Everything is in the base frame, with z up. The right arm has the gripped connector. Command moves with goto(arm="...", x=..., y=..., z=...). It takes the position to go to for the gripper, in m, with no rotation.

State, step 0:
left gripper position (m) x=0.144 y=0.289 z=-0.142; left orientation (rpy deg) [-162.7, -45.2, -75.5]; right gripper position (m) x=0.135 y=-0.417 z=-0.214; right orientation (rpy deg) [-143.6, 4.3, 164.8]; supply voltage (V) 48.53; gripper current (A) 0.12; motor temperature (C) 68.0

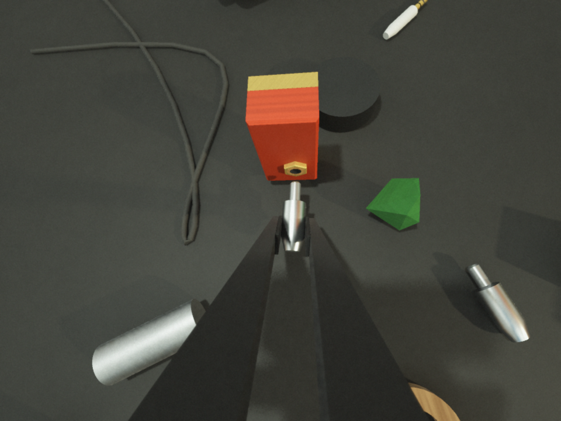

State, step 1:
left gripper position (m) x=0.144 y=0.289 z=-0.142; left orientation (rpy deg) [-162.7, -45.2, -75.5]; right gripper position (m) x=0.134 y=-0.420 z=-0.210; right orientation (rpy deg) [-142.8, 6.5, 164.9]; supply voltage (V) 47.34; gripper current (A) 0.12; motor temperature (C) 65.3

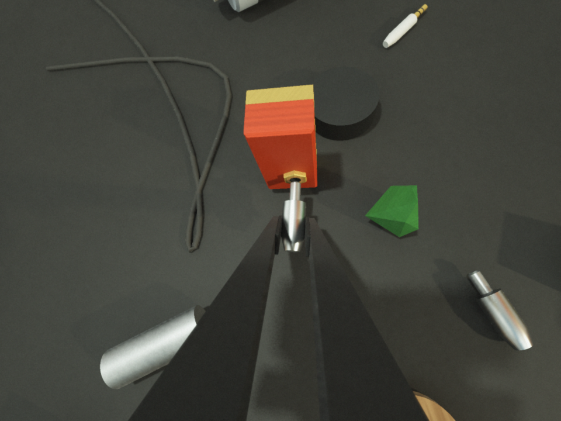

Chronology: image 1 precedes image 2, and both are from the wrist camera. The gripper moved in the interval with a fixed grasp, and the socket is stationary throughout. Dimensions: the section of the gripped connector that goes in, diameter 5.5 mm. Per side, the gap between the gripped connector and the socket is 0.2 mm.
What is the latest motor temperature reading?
65.3 C
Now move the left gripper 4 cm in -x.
goto(arm="left", x=0.104, y=0.289, z=-0.142)
